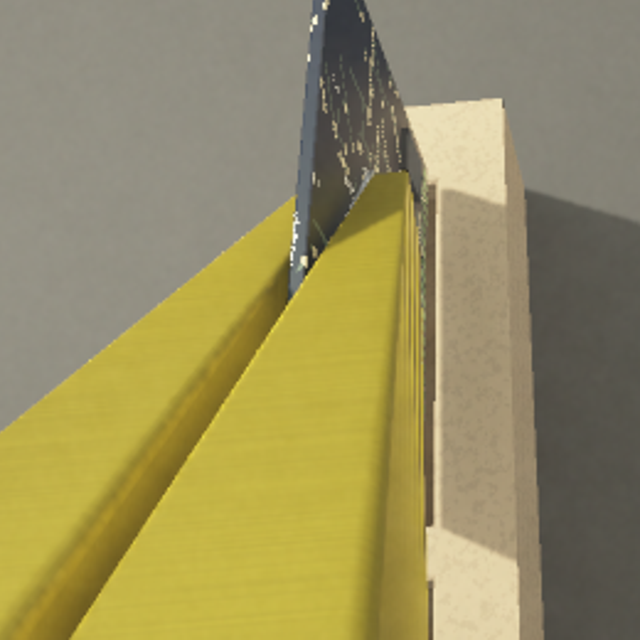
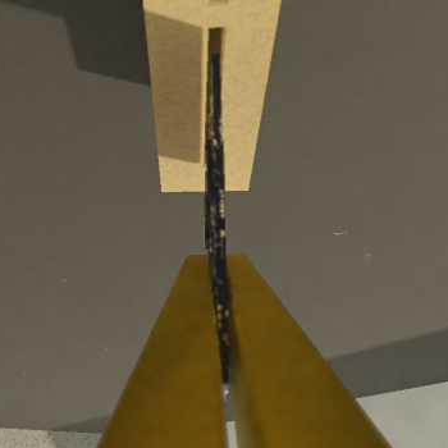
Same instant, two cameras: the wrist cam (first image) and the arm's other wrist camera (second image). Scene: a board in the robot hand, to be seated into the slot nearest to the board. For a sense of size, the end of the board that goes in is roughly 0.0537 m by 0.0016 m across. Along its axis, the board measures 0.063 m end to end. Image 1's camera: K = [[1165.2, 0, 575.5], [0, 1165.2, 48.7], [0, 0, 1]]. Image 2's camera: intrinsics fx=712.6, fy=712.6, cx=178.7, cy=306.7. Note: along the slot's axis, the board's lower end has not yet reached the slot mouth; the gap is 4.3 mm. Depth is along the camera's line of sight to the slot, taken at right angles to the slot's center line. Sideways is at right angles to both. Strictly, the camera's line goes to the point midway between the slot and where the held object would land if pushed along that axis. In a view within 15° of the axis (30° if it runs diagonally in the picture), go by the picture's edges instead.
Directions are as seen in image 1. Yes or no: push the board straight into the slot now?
Yes. It's lined up and straight, so push it straight in.
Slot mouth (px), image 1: (425, 339)
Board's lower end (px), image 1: (420, 325)
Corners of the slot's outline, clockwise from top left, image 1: (419, 183), (435, 181), (433, 524), (413, 526)
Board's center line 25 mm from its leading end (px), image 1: (385, 253)
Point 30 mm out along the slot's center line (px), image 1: (384, 255)
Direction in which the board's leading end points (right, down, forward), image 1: [0.08, 0.58, 0.81]
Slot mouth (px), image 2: (211, 108)
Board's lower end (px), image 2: (212, 127)
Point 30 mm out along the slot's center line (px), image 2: (214, 233)
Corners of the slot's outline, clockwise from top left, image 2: (208, 29), (223, 28), (214, 165), (203, 165)
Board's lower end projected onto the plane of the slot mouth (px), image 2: (211, 109)
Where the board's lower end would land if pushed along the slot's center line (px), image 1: (425, 335)
